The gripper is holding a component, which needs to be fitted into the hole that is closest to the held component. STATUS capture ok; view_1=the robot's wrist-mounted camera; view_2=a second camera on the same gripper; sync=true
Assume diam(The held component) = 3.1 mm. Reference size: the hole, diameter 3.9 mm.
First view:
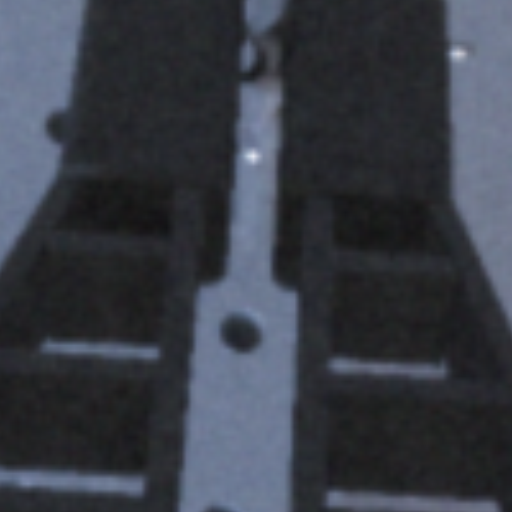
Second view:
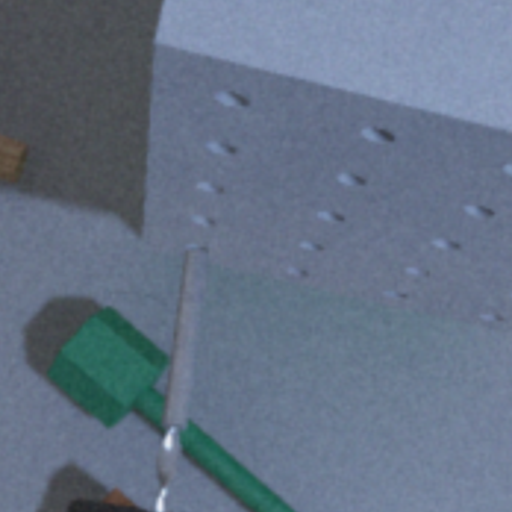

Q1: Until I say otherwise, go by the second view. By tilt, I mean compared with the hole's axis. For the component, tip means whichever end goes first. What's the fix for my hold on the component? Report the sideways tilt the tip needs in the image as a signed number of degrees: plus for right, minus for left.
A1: 4°

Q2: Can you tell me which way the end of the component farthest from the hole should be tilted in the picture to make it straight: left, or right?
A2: Left

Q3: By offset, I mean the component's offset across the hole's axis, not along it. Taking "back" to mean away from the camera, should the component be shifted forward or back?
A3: forward

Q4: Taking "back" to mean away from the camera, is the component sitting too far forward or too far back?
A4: too far back

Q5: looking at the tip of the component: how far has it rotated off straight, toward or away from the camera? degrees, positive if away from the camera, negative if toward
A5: +6°

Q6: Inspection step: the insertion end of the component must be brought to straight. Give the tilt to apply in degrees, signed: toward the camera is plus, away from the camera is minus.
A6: 6°

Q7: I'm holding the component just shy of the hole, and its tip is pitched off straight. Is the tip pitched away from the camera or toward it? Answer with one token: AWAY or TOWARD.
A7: AWAY
